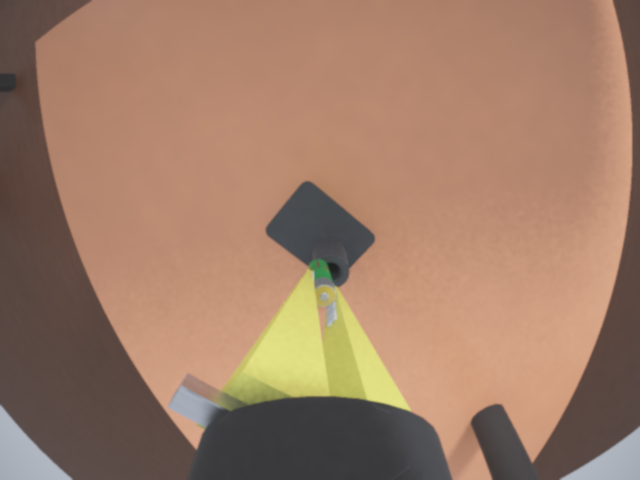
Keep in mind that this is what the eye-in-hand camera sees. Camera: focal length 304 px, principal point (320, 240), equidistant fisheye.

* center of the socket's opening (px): (330, 272)
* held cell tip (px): (318, 268)
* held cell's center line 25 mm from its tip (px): (320, 280)
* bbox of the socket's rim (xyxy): [320, 263, 340, 281]
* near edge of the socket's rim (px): (330, 263)
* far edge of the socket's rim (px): (330, 281)
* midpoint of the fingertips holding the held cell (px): (320, 281)
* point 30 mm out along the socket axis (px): (332, 293)
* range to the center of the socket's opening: 22.5 cm
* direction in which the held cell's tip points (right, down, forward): [-0.08, -0.24, 0.97]
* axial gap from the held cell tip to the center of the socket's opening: 1.1 mm
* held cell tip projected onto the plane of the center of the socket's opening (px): (318, 267)
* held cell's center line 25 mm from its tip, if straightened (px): (317, 284)
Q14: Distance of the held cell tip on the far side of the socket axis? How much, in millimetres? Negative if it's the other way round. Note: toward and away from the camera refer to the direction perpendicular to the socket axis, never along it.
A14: -4.7
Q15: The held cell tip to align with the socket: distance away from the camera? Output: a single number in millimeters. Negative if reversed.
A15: 4.7
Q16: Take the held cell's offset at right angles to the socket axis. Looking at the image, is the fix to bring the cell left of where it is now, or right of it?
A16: The fix is to bring it right.
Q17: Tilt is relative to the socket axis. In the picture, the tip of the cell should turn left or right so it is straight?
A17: right
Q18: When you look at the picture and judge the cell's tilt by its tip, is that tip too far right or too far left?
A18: The tip is too far left.
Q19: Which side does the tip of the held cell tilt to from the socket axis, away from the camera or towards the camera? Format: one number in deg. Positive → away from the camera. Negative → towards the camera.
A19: 7
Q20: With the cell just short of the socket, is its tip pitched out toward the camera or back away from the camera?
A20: Back away from the camera
